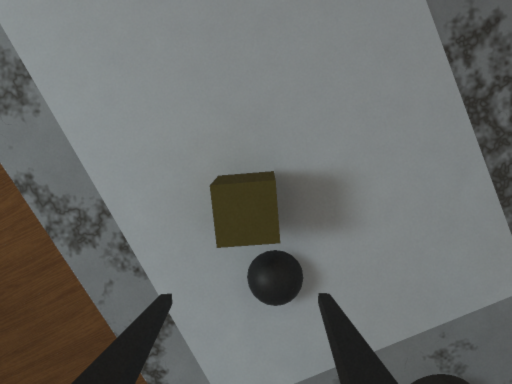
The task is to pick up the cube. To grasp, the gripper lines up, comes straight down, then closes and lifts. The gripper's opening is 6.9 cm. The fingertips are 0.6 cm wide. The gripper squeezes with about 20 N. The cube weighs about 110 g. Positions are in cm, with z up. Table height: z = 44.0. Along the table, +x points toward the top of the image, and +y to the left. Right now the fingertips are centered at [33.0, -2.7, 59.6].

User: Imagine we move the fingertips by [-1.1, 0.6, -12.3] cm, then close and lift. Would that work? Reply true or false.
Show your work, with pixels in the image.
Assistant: Open fingertips: [204, 236] and [287, 236]
Their height above the table: 3.3 cm
Way in: clear.
The fingers overlap it by 1.7 cm from their tips.
Width at the pads: 4.9 cm
Once gripped, the pads press on it head-on.
Weight: about 110 g
Center of mass: [247, 207], 2.4 cm horizontally from the middle of where it's gripped
The pads can hold that.
Answer: true

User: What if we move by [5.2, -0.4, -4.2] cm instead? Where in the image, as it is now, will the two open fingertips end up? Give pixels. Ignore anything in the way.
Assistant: [194, 176] and [317, 174]

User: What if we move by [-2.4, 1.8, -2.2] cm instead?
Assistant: [152, 318] and [277, 317]

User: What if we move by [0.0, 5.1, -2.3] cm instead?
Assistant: [88, 276] and [215, 275]

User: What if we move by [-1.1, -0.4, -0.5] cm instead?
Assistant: [184, 314] and [323, 314]

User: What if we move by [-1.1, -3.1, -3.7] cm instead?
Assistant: [241, 283] and [360, 283]

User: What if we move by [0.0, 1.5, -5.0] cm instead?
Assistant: [169, 257] and [281, 256]

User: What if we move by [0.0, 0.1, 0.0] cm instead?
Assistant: [169, 298] and [315, 297]

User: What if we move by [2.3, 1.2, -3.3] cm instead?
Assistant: [164, 230] and [288, 229]
